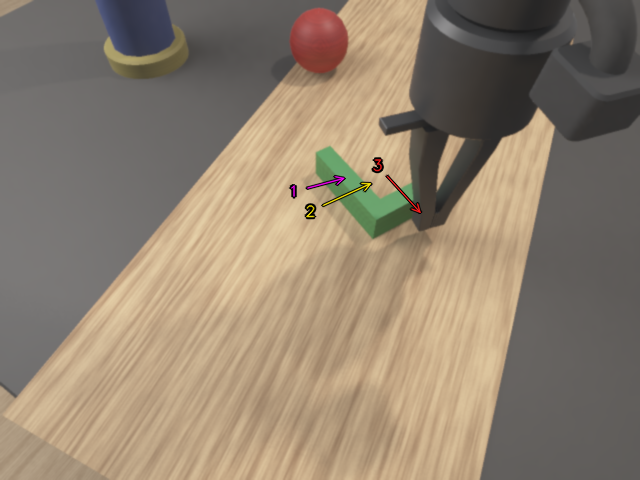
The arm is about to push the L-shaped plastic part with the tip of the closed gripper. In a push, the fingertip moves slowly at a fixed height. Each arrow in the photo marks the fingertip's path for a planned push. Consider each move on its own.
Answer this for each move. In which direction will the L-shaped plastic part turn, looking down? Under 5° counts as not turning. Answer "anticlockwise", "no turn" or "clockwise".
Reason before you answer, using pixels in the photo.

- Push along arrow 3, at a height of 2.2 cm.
Center of mass: [367, 195]
Path: [387, 176] to [419, 212]
Looking along the push, its line passes 2.1 cm left of the center of mass.
Pushing on the left turns it clockwise.
Answer: clockwise

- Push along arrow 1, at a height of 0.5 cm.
Center of mass: [367, 195]
Path: [307, 188] to [343, 178]
Looking along the push, its line passes 3.2 cm left of the center of mass.
Pushing on the left turns it clockwise.
Answer: clockwise
